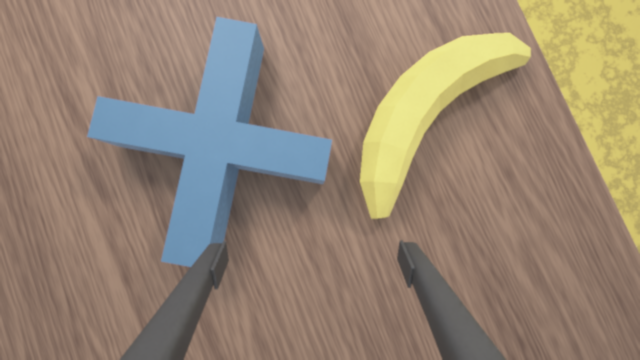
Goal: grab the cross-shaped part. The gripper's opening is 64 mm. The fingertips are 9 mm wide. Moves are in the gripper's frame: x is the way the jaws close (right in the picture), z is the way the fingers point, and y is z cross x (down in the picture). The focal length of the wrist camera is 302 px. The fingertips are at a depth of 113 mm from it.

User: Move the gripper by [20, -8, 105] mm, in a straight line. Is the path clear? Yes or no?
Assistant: No
